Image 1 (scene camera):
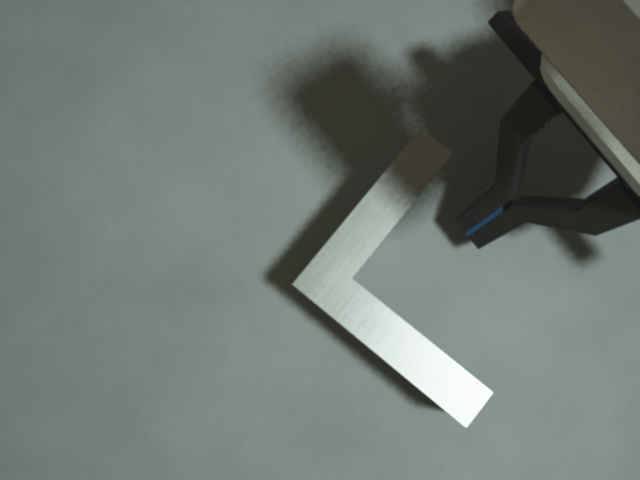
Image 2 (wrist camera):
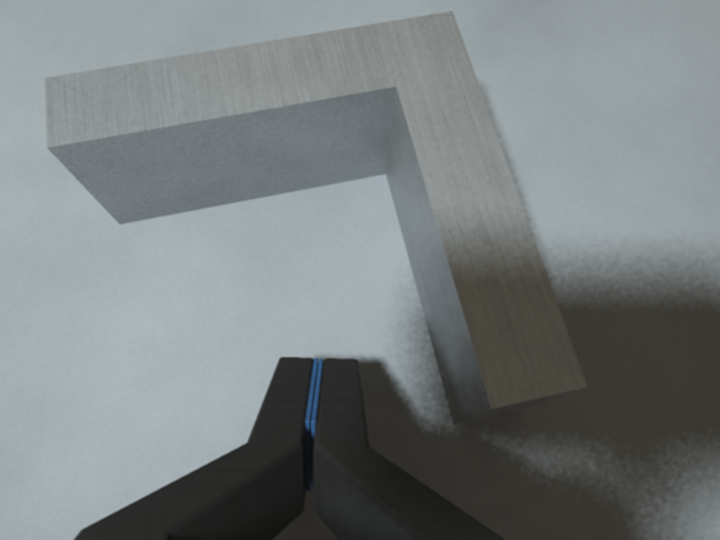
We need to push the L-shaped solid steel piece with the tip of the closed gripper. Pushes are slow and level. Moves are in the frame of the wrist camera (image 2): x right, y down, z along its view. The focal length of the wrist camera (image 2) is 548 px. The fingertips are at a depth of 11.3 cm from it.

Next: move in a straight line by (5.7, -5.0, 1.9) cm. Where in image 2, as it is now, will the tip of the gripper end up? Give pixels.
(559, 165)

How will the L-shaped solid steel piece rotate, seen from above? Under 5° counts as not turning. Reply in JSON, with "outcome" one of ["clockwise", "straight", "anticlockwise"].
{"outcome": "anticlockwise"}
